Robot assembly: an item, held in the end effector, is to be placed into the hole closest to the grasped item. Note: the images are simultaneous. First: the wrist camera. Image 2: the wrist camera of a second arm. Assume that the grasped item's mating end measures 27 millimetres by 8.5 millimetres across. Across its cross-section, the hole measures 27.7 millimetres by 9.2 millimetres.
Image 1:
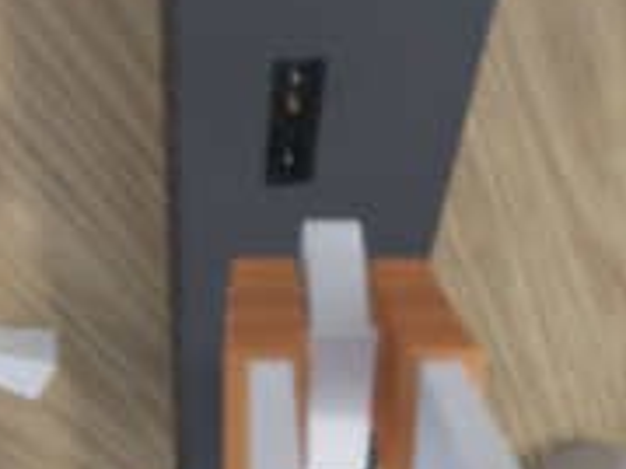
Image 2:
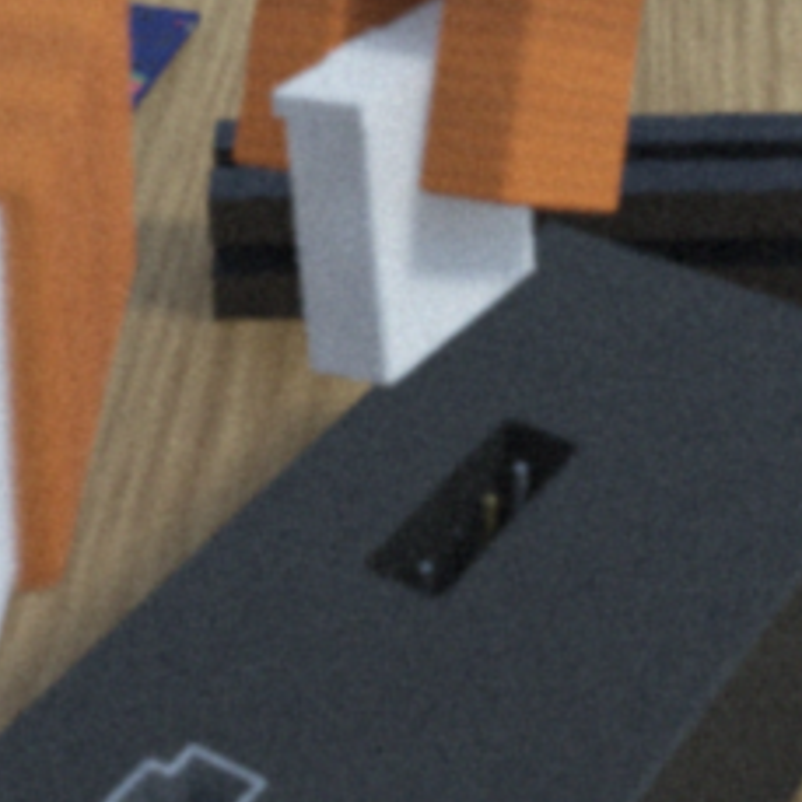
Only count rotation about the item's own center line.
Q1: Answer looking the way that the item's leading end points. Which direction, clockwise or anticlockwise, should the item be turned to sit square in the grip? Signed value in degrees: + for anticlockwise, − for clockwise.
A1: -1
